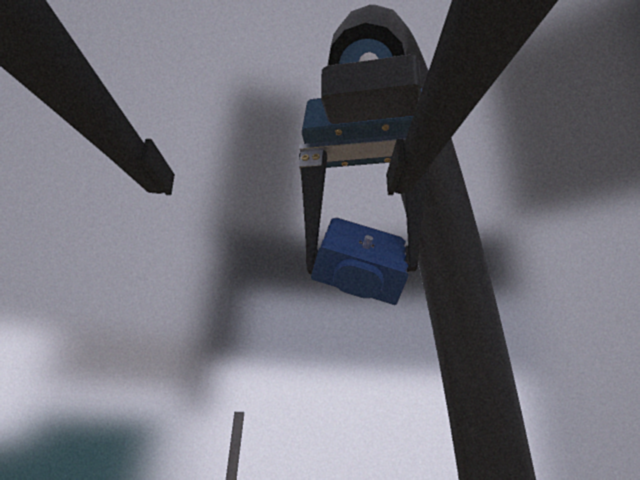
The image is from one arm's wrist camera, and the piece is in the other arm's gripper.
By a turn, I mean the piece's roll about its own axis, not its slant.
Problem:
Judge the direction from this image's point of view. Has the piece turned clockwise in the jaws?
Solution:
yes
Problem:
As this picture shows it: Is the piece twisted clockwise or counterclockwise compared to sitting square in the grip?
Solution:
clockwise
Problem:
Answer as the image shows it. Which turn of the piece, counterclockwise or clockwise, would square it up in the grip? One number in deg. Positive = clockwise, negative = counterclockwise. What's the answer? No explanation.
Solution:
-21
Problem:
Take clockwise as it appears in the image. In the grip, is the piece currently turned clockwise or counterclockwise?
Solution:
clockwise
